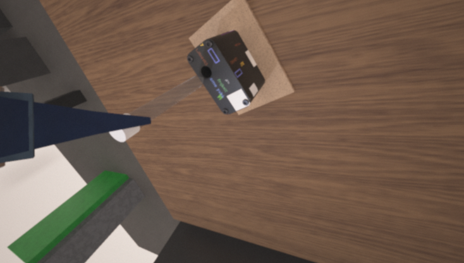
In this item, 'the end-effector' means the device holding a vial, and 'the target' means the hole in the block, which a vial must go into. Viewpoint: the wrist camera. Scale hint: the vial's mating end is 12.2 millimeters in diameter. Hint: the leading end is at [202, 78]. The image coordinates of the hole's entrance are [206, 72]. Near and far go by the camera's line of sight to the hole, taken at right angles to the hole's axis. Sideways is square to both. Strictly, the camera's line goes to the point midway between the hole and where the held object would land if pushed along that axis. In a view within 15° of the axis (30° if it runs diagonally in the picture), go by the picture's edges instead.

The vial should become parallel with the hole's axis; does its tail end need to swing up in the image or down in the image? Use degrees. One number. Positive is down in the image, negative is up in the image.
1
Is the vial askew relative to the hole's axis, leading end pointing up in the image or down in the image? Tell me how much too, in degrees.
down, 1°
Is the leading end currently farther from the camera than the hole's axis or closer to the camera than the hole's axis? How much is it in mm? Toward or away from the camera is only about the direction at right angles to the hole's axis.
farther, 8 mm
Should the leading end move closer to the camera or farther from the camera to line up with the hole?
closer
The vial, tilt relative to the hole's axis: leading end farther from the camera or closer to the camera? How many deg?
farther, 2°
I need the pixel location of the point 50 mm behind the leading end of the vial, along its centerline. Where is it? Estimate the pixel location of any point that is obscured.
[172, 97]
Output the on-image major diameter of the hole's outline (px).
13 px
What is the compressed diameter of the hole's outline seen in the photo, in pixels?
10 px
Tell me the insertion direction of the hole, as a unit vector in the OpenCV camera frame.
[0.38, -0.49, 0.78]
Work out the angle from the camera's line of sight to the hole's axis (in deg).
37°
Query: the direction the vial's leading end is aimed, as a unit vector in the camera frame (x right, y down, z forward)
[0.36, -0.47, 0.81]
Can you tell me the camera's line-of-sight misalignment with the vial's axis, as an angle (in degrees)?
37°
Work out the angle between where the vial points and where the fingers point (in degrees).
28°
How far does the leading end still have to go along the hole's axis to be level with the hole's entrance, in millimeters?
0 mm
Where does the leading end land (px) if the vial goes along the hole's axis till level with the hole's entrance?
[202, 78]
